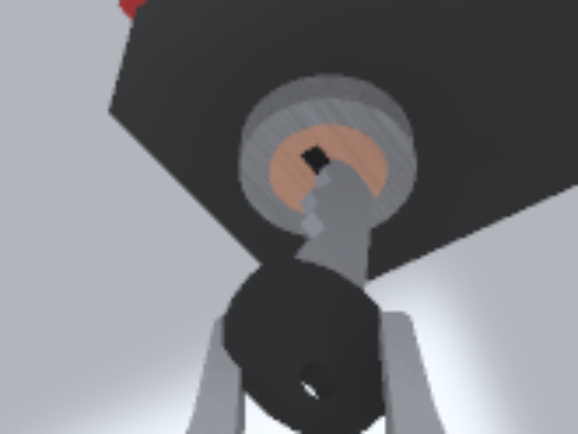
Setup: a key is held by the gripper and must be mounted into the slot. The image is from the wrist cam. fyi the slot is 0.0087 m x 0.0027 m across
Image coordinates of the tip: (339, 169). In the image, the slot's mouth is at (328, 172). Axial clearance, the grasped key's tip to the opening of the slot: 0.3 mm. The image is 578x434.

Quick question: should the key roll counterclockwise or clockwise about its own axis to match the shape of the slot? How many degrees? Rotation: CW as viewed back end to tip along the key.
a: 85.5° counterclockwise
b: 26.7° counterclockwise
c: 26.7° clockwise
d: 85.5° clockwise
c
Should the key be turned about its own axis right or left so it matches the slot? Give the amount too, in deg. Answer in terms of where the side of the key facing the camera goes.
26.7° right
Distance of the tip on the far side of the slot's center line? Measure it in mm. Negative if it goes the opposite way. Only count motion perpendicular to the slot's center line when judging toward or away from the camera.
-1
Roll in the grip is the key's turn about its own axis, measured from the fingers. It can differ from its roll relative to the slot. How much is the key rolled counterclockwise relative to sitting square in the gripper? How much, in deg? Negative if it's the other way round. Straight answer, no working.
-30.7
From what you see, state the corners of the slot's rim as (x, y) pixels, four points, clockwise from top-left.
(299, 154), (318, 144), (356, 190), (337, 200)
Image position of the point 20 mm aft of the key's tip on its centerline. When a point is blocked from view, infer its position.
(324, 283)
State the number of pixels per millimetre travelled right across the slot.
8.2
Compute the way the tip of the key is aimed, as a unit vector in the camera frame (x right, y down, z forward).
[0.09, -0.66, 0.74]
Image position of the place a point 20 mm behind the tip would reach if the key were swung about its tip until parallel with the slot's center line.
(346, 287)
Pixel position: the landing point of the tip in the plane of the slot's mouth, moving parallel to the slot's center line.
(339, 167)
